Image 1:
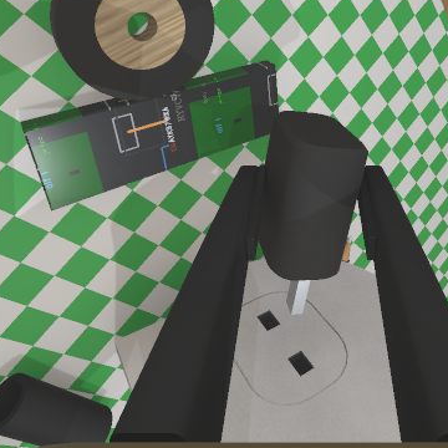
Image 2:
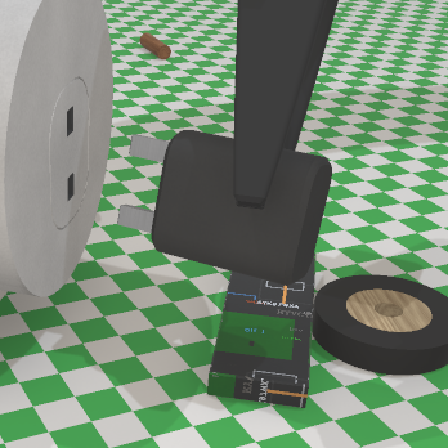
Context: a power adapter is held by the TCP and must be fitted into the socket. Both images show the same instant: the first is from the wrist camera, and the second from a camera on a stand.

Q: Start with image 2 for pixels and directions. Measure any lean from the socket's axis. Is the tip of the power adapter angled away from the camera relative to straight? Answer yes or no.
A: yes
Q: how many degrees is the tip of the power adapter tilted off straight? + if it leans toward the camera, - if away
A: -10.5°
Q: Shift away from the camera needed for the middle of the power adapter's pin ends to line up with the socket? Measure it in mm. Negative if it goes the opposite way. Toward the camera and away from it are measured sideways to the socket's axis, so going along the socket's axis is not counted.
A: 1
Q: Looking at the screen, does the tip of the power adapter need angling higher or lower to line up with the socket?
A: Lower
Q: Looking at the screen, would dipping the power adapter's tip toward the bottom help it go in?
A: Yes
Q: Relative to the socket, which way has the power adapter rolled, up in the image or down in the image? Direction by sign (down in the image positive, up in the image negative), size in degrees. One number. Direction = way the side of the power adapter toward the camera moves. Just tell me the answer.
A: -17.3
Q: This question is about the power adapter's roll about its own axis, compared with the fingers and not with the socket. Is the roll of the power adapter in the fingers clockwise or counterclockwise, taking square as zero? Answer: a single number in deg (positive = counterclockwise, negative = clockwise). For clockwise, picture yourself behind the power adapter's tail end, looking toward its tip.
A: 19.0
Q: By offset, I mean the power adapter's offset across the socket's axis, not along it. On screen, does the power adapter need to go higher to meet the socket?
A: Yes
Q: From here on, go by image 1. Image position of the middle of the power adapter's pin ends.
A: (285, 287)
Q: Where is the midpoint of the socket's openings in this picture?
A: (283, 340)
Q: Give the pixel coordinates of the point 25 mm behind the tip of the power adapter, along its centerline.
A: (298, 226)
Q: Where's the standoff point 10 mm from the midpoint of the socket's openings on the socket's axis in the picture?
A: (284, 320)
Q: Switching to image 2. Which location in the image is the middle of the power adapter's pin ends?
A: (126, 179)
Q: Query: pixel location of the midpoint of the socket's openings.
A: (70, 154)
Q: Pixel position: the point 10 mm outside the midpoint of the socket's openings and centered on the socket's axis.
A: (100, 158)
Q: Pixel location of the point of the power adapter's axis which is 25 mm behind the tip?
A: (198, 196)
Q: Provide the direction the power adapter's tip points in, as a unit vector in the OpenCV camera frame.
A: [-0.88, -0.28, 0.39]
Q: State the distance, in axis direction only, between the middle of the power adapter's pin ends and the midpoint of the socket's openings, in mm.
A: 20
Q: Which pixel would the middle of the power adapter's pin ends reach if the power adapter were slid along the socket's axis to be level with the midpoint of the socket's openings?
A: (67, 171)
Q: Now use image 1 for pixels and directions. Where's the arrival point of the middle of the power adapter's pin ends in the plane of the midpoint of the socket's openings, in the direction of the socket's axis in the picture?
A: (284, 328)
